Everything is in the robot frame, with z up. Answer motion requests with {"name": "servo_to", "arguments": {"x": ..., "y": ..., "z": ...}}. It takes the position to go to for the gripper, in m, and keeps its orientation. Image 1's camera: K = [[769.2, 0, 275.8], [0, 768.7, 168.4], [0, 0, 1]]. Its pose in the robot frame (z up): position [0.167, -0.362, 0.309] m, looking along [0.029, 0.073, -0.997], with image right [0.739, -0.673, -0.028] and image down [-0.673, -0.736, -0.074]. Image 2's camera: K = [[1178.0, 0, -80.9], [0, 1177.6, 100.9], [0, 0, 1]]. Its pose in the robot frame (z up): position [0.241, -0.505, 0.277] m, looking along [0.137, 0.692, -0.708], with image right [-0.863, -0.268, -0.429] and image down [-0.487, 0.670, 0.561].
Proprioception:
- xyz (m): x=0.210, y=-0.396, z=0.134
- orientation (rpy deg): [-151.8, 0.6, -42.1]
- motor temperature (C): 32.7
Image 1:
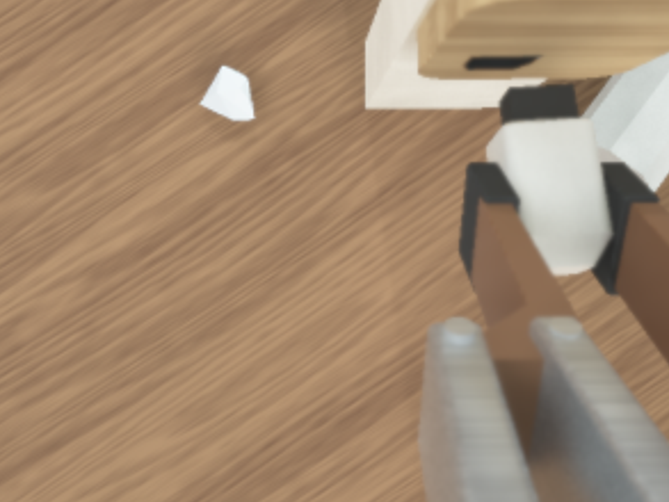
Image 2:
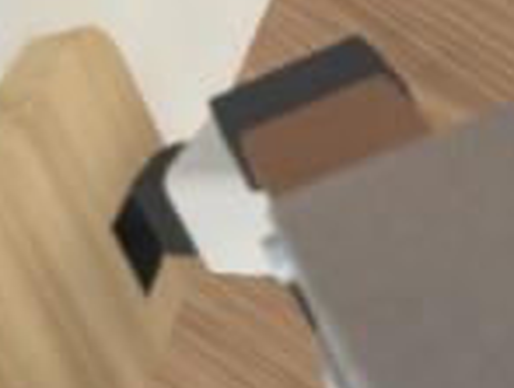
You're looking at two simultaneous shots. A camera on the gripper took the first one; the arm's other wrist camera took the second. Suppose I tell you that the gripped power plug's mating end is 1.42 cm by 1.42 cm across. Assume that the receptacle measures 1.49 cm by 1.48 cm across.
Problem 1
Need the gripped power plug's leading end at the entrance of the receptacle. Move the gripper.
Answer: {"name": "servo_to", "arguments": {"x": 0.210, "y": -0.385, "z": 0.134}}
